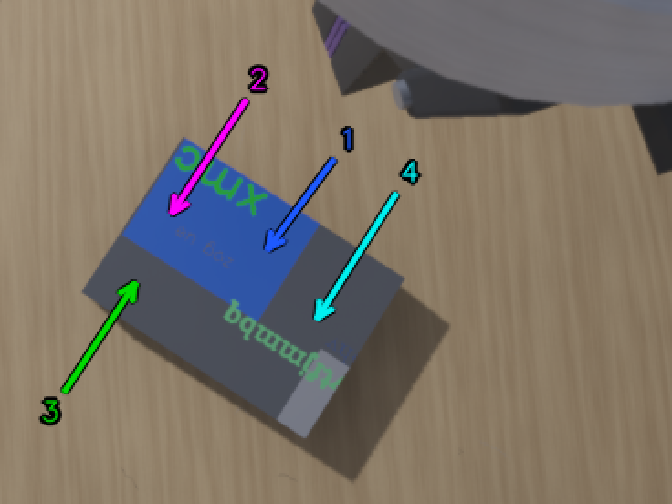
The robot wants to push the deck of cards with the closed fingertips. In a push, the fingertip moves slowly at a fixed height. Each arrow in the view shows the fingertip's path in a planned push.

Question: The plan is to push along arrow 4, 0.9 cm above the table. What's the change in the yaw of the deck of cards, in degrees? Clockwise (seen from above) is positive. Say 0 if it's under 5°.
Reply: 35
